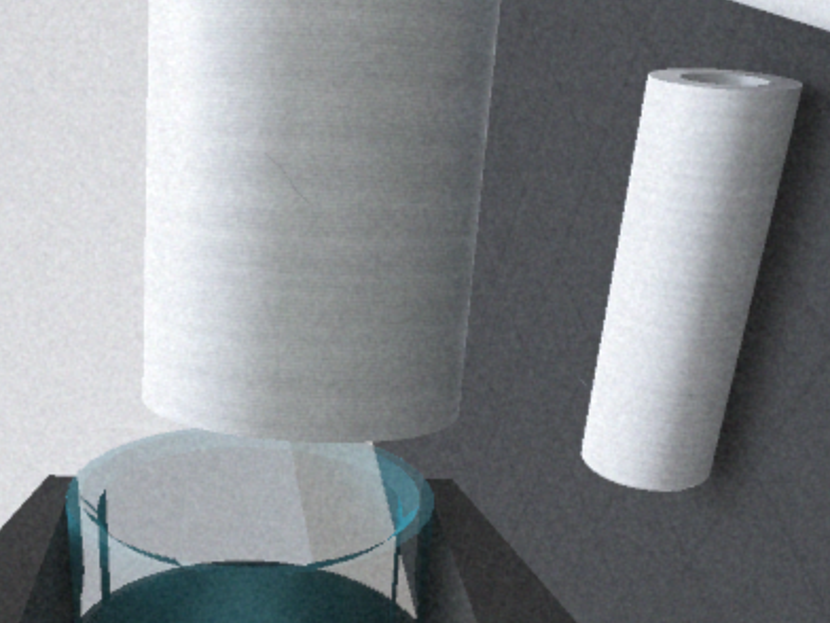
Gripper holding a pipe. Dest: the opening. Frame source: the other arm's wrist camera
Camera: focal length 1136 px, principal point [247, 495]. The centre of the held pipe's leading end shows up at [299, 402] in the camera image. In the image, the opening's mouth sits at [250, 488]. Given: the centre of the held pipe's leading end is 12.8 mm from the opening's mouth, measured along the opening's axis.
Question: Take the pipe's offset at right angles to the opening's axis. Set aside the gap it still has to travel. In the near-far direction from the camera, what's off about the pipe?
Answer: It's too near the camera.
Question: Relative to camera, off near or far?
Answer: Near
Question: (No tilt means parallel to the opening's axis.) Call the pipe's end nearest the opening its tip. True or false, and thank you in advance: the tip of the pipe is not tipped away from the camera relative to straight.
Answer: True
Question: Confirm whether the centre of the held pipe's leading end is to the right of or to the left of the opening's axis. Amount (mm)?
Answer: 6.0 mm right
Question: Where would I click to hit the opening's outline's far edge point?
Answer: [254, 434]
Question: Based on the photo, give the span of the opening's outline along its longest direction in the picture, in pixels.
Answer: 307
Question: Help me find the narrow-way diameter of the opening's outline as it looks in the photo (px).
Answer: 124
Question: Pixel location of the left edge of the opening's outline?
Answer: [98, 485]
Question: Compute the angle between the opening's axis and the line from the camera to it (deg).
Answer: 66
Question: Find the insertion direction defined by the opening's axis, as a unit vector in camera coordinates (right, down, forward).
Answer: [-0.01, 0.91, 0.41]
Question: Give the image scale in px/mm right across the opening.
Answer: 7.7
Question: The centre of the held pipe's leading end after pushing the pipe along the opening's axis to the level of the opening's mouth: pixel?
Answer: [296, 497]
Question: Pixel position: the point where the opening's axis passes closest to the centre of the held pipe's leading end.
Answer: [251, 394]
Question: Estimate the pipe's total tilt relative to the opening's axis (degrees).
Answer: 7
